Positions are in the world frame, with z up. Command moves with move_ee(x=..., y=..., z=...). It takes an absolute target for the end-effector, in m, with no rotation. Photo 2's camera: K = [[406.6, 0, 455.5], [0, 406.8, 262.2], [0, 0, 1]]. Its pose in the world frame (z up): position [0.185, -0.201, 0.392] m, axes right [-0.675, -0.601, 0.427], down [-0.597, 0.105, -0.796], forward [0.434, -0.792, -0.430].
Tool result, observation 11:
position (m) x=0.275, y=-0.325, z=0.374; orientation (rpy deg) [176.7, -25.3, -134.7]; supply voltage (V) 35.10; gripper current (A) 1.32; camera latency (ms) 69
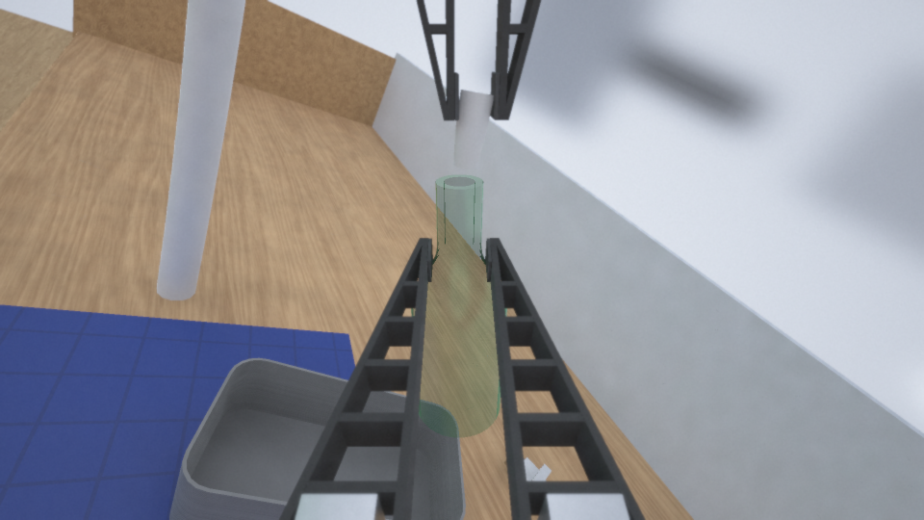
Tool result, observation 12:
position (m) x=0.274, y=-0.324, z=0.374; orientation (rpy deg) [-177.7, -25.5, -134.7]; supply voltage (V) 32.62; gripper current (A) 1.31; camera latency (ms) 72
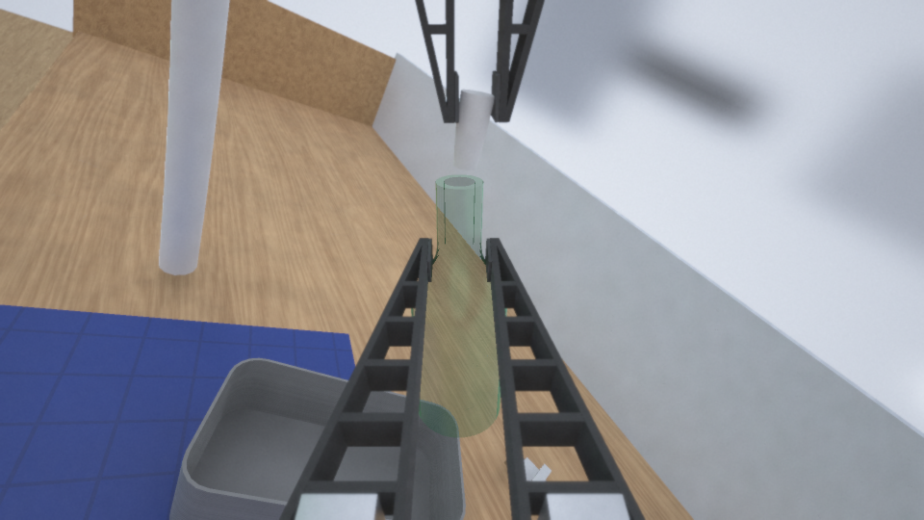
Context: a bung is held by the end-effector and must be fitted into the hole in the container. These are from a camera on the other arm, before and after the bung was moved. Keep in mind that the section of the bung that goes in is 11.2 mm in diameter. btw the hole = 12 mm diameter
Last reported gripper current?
1.31 A
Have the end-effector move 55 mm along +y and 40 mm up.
move_ee(x=0.274, y=-0.269, z=0.414)
